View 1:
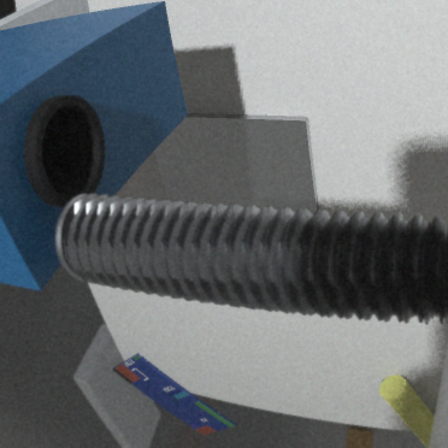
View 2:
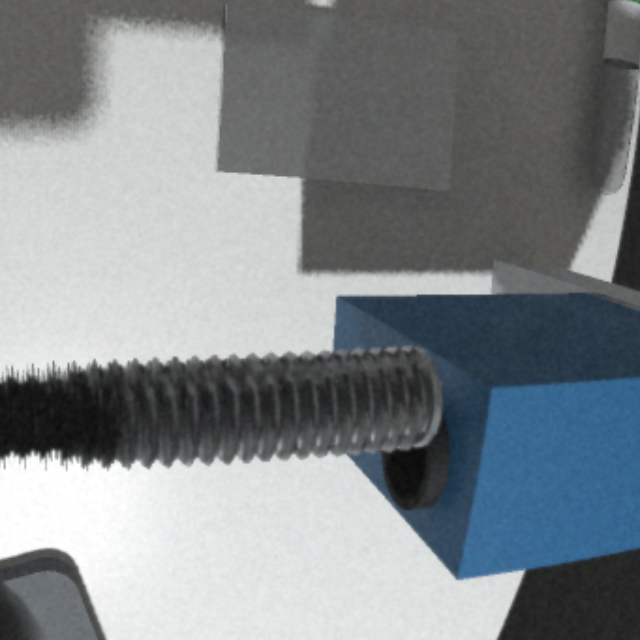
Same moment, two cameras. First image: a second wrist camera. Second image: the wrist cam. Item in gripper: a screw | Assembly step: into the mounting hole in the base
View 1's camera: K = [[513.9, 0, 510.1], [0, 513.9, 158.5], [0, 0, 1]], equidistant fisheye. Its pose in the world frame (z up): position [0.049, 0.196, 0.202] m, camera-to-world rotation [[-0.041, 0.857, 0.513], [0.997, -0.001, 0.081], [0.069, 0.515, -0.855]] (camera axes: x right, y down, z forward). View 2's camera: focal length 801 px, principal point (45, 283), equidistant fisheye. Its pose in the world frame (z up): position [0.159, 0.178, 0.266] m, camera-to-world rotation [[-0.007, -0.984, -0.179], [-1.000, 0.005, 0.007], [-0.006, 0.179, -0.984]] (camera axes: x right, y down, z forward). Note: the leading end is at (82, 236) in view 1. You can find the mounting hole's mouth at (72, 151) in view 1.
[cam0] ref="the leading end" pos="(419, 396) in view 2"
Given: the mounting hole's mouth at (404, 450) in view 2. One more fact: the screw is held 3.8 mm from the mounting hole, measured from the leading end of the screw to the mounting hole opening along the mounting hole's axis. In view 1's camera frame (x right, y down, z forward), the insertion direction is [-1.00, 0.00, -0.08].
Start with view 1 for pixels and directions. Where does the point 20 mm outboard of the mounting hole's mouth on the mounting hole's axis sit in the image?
(135, 150)
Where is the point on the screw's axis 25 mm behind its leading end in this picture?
(163, 247)
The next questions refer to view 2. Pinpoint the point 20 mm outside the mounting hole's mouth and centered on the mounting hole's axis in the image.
(317, 455)
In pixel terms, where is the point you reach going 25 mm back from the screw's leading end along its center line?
(300, 405)
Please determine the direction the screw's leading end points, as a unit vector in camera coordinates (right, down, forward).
[1.00, -0.02, 0.05]
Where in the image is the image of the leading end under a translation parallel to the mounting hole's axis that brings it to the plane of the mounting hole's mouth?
(436, 395)
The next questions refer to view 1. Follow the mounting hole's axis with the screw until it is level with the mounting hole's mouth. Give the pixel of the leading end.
(71, 235)
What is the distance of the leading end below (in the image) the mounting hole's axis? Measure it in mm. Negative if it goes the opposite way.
19.0
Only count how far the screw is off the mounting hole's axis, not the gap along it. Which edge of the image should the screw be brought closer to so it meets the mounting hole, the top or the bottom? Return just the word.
top
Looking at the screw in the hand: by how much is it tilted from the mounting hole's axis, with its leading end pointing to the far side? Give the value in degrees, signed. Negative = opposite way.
3
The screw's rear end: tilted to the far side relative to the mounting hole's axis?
No
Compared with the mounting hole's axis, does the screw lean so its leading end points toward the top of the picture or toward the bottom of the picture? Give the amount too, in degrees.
Up, 2°
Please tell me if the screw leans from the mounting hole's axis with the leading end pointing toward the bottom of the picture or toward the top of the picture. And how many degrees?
Up, 2°
